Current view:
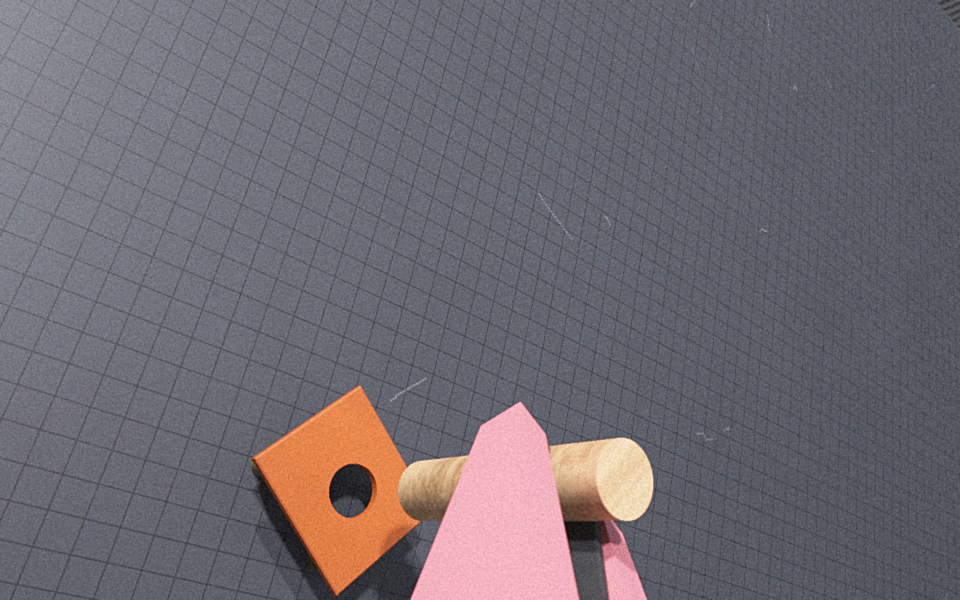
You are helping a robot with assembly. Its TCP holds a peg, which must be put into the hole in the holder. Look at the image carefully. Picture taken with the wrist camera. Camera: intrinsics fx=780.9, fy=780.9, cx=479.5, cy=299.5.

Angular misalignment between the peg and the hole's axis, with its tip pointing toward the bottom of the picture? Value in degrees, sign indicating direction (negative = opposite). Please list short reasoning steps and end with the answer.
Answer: Tip at (423, 490)
50 mm back along its center line: (571, 482)
If it were straight, that would be at (571, 488)
The difference has a component of 6.4 px toward the top of the picture
At about 5.7 px/mm, that's 6.4 / 5.7 = 1.1 mm
Its rear end leans asin(1.1 / 50) = 1° that way, so its tip points toward the bottom of the picture
Answer: 1
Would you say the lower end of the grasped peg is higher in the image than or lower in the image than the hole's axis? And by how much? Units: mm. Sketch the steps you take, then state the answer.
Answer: Tip at (423, 490), hole at (353, 490)
Gap along the axis ≈ 28.9 mm
Pushed straight in, it lands at (363, 491)
Its miss has a component of 1.4 px toward the bottom of the picture
Scale that way ≈ 3.99 px/mm
Offset = 1.4 / 3.99 = 0.4 mm
Answer: Lower, 0.4 mm
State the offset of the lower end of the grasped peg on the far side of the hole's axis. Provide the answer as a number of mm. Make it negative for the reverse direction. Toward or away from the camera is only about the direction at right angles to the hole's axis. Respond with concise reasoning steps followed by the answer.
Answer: Tip at (423, 490), hole at (353, 490)
Gap along the axis ≈ 28.9 mm
Pushed straight in, it lands at (363, 491)
Its miss has a component of 10.5 px to the far side
Scale that way ≈ 3.47 px/mm
Offset = 10.5 / 3.47 = 3.0 mm
Answer: 3.0
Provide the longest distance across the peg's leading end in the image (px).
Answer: 60 px
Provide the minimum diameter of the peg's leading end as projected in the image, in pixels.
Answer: 49 px
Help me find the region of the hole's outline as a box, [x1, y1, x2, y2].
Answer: [328, 463, 376, 518]
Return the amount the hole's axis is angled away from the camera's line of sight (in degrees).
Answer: 27°
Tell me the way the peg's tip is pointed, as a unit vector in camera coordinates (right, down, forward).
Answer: [-0.59, 0.22, 0.78]
